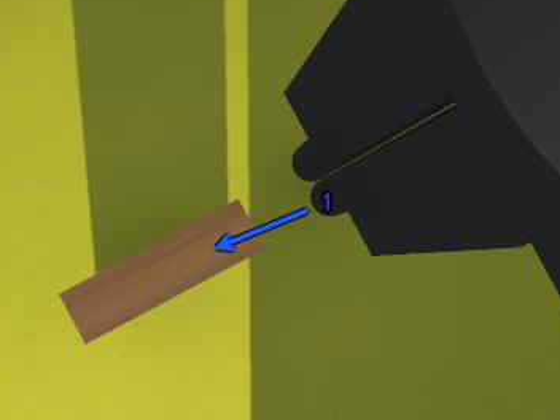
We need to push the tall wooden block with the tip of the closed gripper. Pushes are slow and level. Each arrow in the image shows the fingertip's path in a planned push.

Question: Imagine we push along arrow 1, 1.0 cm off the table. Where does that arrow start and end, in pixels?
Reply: From (305, 211) to (218, 247)

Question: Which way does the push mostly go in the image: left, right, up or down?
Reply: left

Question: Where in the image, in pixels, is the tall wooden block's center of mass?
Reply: (162, 270)

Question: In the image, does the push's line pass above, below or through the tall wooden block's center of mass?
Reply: Through it

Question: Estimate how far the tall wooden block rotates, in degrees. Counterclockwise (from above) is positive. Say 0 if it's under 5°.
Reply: 0
